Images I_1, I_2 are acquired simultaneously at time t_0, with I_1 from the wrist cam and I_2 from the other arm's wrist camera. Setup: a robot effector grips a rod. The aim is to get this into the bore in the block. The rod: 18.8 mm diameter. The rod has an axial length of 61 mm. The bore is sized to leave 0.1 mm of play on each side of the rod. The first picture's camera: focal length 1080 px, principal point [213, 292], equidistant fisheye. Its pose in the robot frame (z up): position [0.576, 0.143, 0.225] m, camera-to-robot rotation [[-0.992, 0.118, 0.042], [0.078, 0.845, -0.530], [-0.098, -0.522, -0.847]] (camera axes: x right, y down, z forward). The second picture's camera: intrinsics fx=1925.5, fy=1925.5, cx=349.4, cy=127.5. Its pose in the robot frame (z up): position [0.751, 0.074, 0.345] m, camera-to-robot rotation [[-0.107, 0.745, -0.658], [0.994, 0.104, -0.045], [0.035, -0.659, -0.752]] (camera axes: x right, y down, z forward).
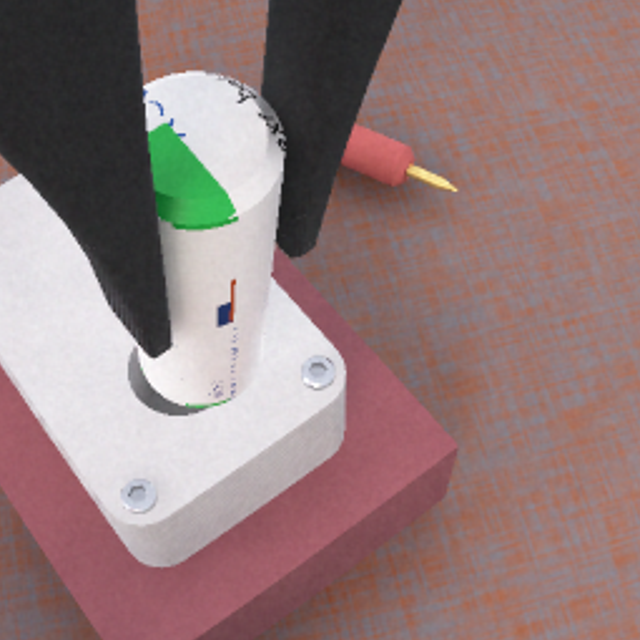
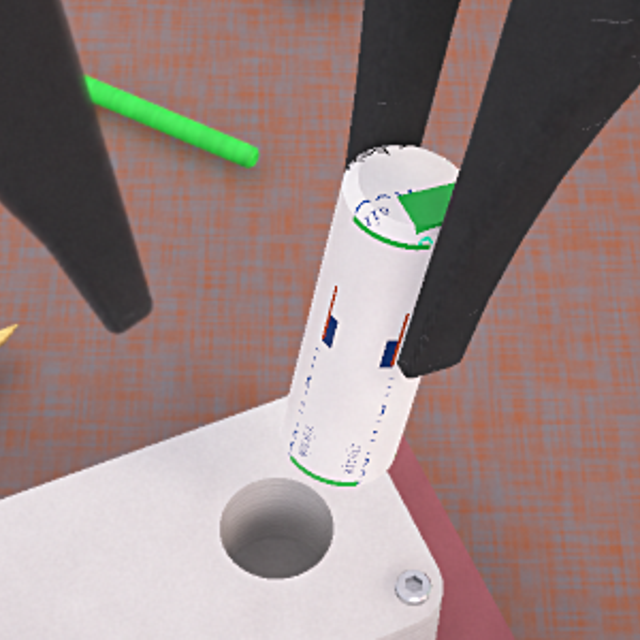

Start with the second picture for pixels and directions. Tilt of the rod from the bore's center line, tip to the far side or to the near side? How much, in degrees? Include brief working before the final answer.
If it were straight, the rod would be seen about 32° from end-on
It's seen about 37° from end-on
Its tail end leans 37 - 32 = 5° to the far side, so its tip points to the near side
So: 5° to the near side
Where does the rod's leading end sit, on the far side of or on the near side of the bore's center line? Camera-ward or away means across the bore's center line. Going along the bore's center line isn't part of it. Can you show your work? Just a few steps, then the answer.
The second picture: tip at [337, 443], bore at [276, 527]
The first picture: tip at [200, 353], bore at [181, 366]
Let g be the gap along the axis, d the offset away from the second picture's camera, and s the offset to the right in the second picture
s ≈ 9.4 mm
In the second picture it looks 13.1 mm out along the axis: 0.49 g + 0.87 d - 0.03 s = 13.1
In the first picture it looks 3.3 mm across the axis (right is positive): 1.0 d - 0.07 s = 3.3
Solving: g = 20.3 mm, d = 4.0 mm
So: Far side
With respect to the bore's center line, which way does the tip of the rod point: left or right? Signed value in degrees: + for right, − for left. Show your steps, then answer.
Tip at [337, 443]
50 mm back along its center line: [396, 236]
If it were straight, that would be at [347, 253]
The difference has a component of 49.1 px right
At about 7.08 px/mm, that's 49.1 / 7.08 = 6.9 mm
Its tail end leans asin(6.9 / 50) = 8° that way, so its tip points left
So: -8
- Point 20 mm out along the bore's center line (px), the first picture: [165, 306]
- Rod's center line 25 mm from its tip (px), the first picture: [198, 283]
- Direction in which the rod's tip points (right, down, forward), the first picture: [0.00, 0.42, 0.91]
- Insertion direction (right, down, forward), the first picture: [0.10, 0.52, 0.85]
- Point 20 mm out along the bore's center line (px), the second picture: [277, 464]
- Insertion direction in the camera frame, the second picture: [-0.03, 0.66, 0.75]
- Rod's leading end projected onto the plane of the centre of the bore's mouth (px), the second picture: [333, 507]
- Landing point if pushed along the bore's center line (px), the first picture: [213, 409]
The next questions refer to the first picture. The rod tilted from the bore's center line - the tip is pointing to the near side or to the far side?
Far side
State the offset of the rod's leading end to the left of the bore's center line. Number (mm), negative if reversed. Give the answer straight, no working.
-3.5
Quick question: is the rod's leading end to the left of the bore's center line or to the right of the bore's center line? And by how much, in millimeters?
3.5 mm right
